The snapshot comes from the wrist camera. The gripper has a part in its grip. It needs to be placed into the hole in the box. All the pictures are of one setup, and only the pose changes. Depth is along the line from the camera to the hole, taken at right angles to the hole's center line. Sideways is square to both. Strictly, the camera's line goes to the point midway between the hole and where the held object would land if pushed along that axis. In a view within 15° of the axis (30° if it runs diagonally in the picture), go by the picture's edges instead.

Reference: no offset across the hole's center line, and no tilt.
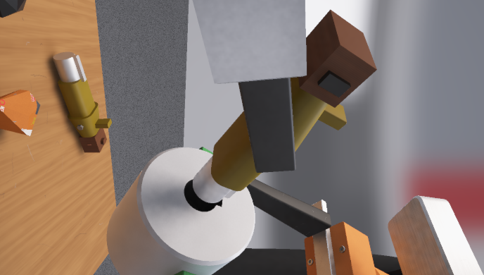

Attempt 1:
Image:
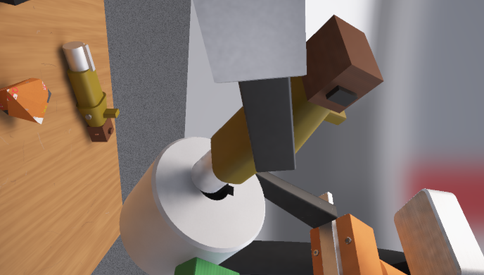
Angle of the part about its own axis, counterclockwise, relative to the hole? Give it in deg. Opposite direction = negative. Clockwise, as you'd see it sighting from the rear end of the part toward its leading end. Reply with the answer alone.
13.0

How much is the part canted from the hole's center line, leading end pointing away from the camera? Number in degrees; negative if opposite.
2.5
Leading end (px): [206, 177]
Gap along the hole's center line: 3.4 mm

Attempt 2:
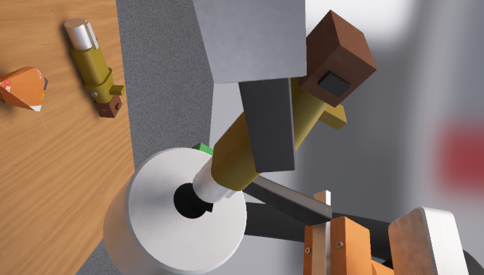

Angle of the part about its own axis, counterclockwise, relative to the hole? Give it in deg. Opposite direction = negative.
0.0

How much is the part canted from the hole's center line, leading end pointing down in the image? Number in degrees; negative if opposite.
10.9
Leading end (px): [208, 187]
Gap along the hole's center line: 11.4 mm

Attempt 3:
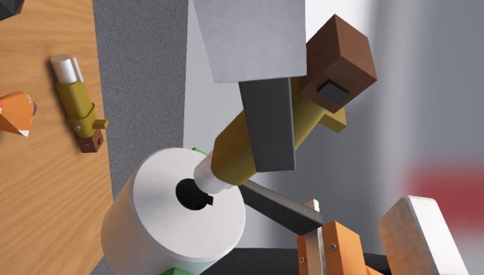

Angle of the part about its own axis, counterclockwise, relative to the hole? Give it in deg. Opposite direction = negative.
0.0

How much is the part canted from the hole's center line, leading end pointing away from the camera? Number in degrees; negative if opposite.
4.3
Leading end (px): [208, 178]
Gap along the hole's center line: 14.4 mm

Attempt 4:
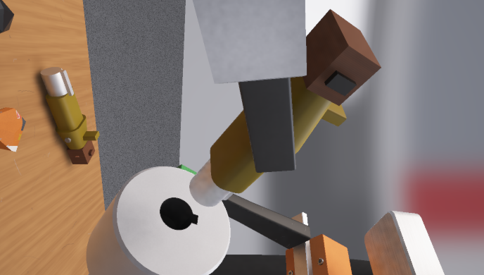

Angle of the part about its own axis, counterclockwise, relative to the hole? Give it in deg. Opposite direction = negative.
6.9

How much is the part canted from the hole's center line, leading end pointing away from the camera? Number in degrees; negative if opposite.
-2.7
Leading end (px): [204, 191]
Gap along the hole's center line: 26.0 mm

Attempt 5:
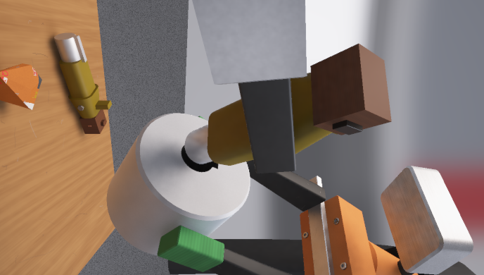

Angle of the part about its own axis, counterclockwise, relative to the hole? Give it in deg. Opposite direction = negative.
16.9

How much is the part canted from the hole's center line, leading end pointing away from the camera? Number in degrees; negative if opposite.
13.6
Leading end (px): [199, 147]
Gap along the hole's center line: 6.9 mm

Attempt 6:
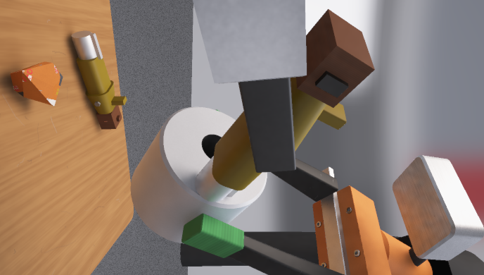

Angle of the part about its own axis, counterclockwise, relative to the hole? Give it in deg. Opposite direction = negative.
-0.4

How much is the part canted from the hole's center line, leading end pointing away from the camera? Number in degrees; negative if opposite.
0.1
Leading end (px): [210, 186]
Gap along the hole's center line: 0.2 mm

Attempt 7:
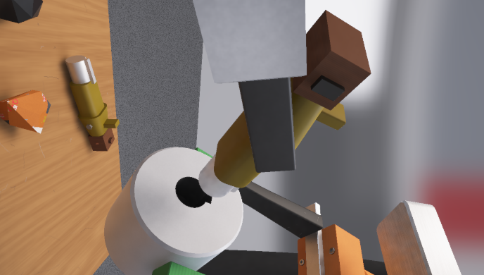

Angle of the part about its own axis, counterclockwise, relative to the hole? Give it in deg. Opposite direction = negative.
2.5

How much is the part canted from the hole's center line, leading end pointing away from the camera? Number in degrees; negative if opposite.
4.4
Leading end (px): [214, 182]
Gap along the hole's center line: 19.2 mm
